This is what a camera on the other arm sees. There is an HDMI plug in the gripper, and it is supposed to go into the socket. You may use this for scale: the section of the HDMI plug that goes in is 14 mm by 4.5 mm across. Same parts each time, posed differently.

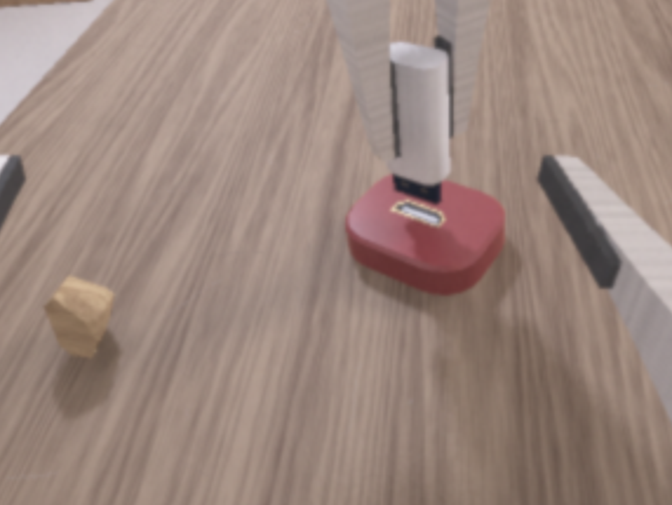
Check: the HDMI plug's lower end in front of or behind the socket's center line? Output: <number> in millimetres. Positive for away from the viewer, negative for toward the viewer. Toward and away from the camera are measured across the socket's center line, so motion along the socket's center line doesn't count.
0

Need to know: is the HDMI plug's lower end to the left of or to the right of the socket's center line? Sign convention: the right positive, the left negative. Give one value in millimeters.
0

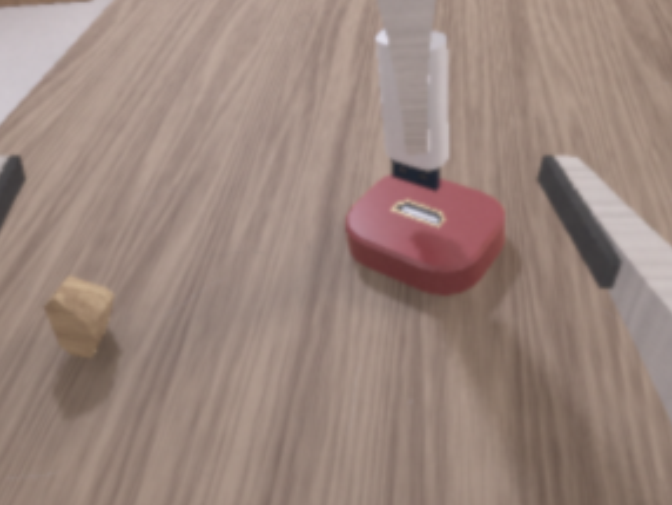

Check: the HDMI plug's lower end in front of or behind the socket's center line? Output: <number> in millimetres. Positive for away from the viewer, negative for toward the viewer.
0

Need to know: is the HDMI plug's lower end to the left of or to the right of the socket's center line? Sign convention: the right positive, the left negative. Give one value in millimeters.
0

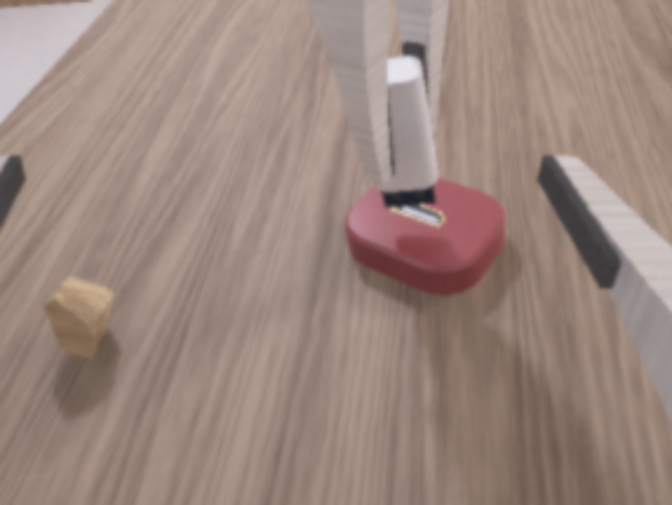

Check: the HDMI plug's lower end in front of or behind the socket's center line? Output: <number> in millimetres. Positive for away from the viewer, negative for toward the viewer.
-4

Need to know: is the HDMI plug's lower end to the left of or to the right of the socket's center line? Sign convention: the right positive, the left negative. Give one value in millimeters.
-2

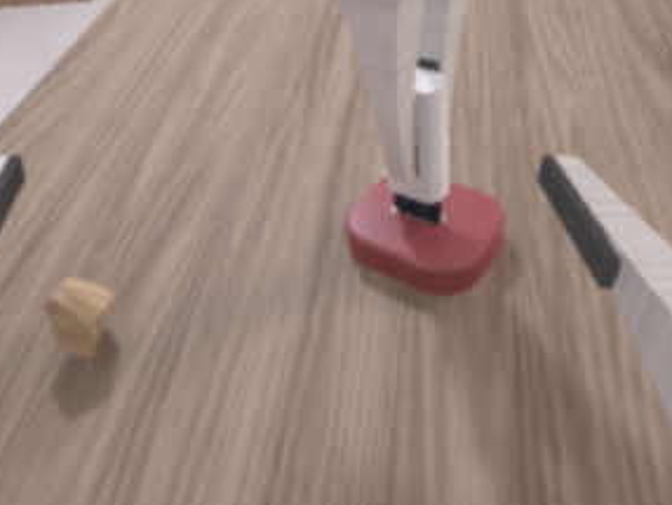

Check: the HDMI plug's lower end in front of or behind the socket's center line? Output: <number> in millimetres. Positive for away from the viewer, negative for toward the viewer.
0

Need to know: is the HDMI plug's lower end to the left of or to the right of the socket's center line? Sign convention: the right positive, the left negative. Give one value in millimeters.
0
